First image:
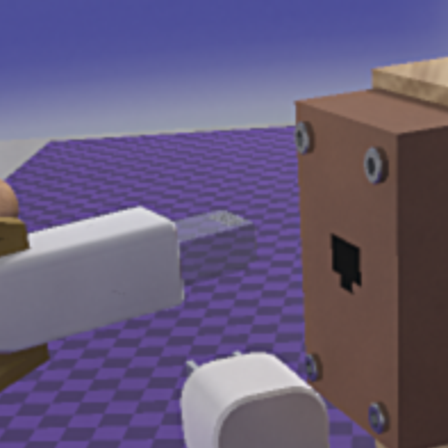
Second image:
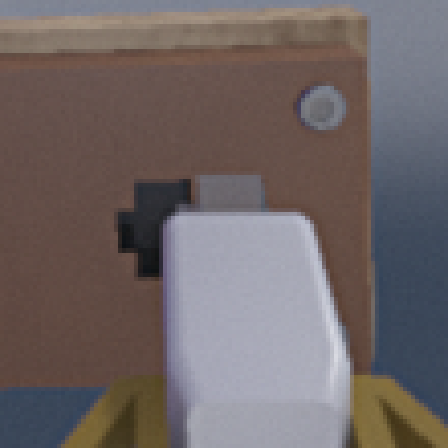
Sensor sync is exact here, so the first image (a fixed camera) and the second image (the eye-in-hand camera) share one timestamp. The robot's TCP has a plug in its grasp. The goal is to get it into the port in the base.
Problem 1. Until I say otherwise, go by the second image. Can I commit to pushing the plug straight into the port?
Not yet. Tilt the plug's back end 8° up in the image, pivoting on its leading end. Shift the plug 6.2 mm left and 4.8 mm down in the image. Then slide it straight in.
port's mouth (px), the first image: [345, 259]
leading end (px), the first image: [240, 234]
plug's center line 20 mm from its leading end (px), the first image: [136, 262]
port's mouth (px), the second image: [164, 229]
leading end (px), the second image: [228, 225]
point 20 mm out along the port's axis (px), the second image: [171, 272]
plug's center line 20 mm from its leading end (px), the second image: [239, 300]
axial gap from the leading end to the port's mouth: 17.7 mm
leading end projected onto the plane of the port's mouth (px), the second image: [217, 190]
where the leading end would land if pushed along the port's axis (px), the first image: [333, 217]

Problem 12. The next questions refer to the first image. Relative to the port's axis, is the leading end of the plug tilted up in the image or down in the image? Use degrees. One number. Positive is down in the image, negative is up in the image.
-4
